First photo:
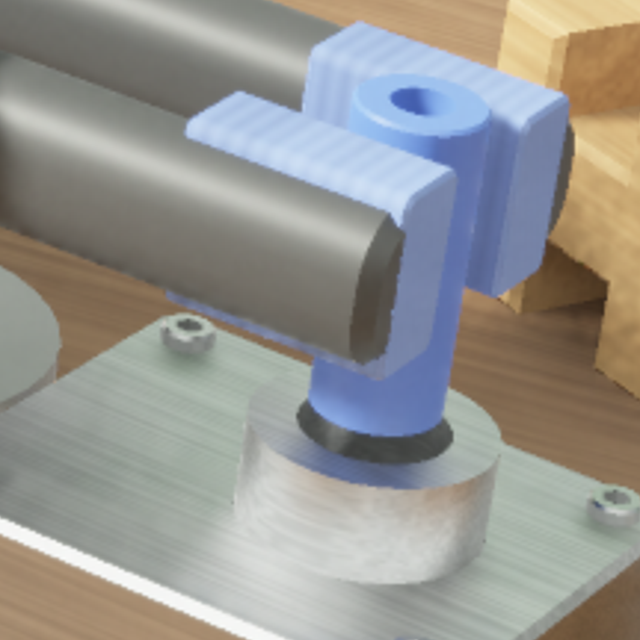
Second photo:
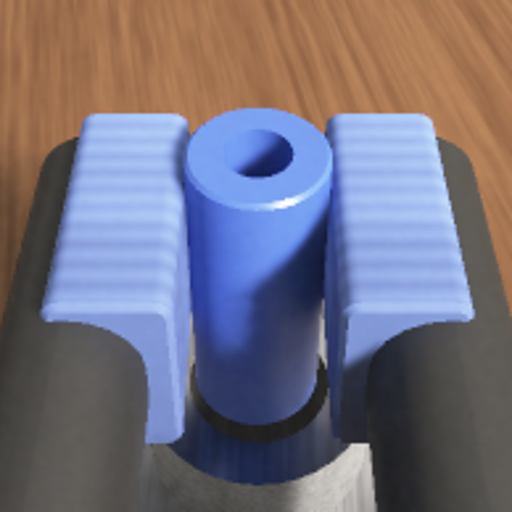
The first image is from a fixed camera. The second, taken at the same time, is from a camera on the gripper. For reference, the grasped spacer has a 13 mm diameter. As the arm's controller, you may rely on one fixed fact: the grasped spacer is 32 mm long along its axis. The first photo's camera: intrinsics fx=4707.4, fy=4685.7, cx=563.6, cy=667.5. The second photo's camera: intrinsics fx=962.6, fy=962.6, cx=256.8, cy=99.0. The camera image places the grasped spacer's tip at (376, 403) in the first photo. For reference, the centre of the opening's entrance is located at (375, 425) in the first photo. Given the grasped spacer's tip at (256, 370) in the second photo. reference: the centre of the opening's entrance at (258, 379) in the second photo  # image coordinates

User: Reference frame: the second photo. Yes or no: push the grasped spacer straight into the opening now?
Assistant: Yes. It's lined up and straight, so push it straight in.
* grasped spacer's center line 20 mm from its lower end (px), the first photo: (405, 215)
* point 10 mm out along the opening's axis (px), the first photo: (390, 333)
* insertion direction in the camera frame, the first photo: [-0.16, 0.85, 0.50]
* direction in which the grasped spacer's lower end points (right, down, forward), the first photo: [-0.16, 0.85, 0.50]
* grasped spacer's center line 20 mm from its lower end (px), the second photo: (257, 244)
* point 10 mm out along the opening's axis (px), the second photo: (259, 321)
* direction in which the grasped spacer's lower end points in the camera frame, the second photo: [0.00, 0.77, 0.63]
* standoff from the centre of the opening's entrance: 2 mm
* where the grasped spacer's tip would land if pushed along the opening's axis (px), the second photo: (256, 382)
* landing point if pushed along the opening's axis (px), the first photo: (372, 423)
